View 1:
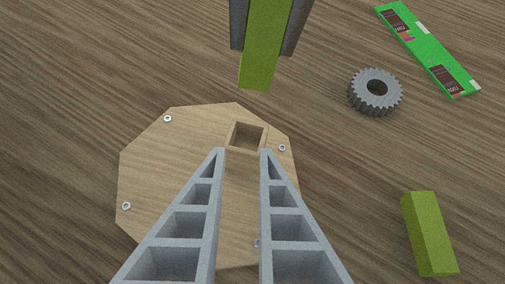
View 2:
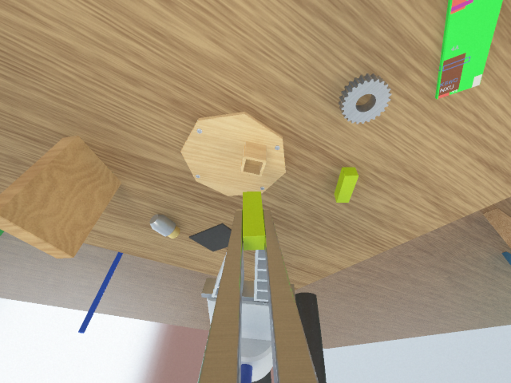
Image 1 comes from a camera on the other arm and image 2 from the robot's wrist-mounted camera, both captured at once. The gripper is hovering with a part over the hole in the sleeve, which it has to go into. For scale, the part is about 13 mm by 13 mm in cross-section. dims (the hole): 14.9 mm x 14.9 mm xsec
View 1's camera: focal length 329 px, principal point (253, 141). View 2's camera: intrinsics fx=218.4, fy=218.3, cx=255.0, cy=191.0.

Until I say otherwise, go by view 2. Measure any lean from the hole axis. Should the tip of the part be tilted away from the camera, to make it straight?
No
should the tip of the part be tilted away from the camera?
no
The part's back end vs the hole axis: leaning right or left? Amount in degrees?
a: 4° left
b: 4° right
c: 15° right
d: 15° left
b
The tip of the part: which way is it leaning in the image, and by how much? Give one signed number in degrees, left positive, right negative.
4°
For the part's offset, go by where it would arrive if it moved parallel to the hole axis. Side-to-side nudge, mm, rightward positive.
-1.1 mm
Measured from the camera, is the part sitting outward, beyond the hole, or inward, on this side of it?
Inward
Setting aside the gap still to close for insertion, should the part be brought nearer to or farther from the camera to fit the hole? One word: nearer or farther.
farther
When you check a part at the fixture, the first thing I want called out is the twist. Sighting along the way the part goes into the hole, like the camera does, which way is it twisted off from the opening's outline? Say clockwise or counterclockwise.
counterclockwise
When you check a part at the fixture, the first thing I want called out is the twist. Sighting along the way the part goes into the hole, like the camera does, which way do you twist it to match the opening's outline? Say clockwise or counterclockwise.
clockwise
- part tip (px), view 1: (253, 80)
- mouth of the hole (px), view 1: (246, 136)
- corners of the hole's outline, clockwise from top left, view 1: (236, 121), (263, 127), (256, 152), (228, 144)
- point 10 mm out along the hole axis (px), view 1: (247, 125)
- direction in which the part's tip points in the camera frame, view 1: [-0.15, 0.61, 0.78]
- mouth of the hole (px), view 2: (252, 167)
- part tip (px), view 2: (251, 198)
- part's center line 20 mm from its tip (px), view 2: (252, 217)
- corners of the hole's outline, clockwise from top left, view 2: (246, 159), (263, 162), (259, 174), (243, 171)
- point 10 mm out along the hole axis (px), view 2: (252, 175)
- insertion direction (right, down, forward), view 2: [0.04, -0.74, 0.67]
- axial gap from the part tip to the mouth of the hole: 39.2 mm
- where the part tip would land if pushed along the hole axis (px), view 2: (254, 163)
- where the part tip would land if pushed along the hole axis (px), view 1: (249, 129)
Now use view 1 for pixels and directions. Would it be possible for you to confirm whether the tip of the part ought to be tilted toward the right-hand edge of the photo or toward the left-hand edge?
It ought to be tilted toward the right-hand edge.
